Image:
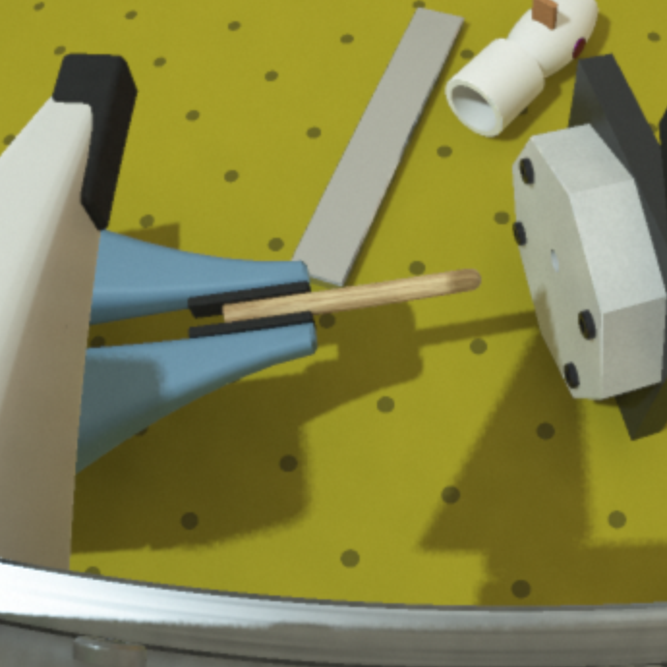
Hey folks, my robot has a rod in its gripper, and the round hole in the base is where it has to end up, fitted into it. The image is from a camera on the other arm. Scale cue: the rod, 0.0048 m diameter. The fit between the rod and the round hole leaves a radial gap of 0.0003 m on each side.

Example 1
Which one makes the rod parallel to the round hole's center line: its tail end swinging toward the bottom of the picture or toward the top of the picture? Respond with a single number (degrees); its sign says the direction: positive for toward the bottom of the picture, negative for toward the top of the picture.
4

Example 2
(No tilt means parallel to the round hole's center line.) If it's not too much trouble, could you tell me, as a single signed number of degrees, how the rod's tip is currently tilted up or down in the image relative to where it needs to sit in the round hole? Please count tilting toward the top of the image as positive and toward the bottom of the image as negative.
-4°
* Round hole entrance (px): [554, 261]
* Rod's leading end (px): [481, 277]
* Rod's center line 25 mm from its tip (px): [363, 296]
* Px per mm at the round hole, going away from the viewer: 1.1
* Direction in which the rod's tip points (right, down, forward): [0.98, -0.15, 0.11]
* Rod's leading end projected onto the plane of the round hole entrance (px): [557, 259]
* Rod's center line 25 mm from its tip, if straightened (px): [365, 304]
